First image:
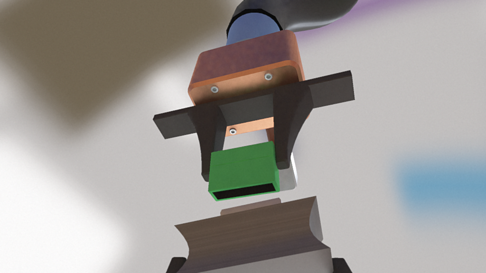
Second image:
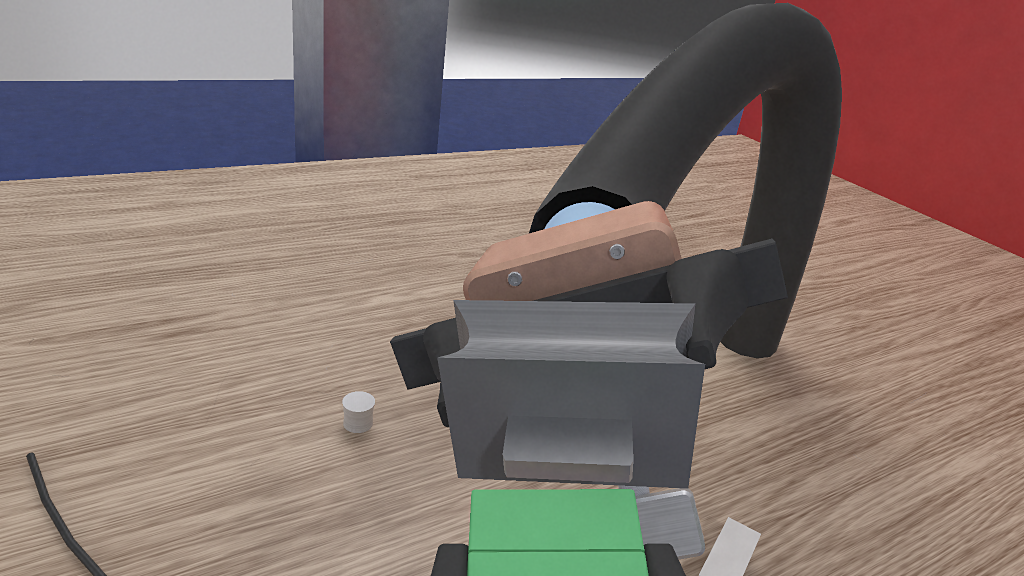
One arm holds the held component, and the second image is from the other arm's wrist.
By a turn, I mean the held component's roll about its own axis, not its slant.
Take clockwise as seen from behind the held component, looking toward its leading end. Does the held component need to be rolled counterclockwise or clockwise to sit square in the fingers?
Clockwise
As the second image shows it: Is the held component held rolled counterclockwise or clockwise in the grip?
Clockwise
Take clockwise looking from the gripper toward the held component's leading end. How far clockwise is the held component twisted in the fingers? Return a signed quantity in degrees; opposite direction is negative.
-15
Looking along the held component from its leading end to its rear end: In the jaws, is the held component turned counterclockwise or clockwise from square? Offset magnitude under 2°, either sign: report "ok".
Clockwise
